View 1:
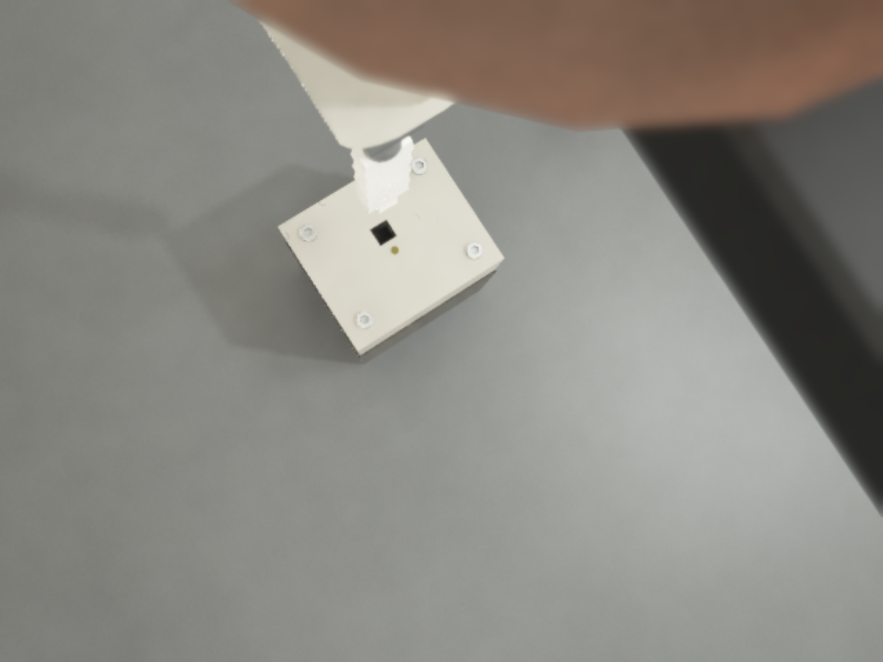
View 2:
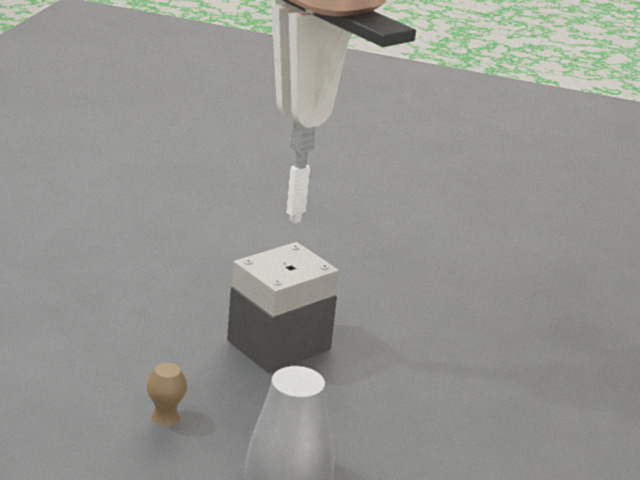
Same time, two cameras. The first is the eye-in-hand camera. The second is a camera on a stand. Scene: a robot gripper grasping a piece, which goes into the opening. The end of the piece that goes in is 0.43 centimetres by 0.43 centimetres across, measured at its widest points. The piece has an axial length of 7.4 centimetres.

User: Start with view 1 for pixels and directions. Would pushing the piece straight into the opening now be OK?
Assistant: Yes. It's lined up and straight, so push it straight in.
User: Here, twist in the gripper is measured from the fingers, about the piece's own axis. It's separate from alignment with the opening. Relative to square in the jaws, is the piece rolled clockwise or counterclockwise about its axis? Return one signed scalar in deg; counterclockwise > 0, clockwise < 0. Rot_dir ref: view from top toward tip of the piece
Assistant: 0.0
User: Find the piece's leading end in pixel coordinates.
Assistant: (383, 199)
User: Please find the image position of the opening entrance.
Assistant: (383, 232)
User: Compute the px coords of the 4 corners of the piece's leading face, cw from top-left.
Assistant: (368, 196), (386, 186), (397, 203), (379, 213)
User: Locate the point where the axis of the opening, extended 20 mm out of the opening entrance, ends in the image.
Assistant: (383, 210)
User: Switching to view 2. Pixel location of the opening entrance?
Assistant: (290, 267)
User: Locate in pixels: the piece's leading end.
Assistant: (295, 220)
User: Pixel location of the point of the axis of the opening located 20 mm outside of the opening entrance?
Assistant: (293, 234)
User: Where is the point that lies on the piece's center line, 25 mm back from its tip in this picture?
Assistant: (299, 177)
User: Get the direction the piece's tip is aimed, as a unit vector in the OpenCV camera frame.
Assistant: [-0.09, 0.88, 0.47]
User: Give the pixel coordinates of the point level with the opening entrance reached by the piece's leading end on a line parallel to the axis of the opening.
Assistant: (290, 267)
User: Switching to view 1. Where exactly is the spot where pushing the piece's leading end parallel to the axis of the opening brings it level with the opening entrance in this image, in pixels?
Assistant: (383, 232)
